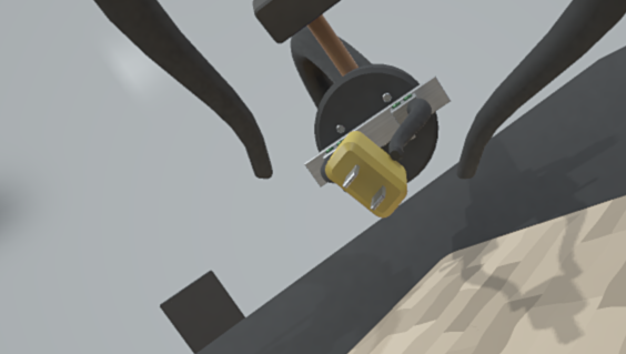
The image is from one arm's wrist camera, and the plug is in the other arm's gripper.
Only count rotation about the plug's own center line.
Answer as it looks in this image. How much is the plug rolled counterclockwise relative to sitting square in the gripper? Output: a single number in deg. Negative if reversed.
17
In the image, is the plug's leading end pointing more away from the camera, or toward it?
Toward
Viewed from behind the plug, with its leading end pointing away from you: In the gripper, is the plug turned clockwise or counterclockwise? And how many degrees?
Clockwise, 17°
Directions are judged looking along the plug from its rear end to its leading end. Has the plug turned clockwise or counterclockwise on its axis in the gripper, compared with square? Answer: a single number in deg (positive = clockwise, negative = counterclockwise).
17
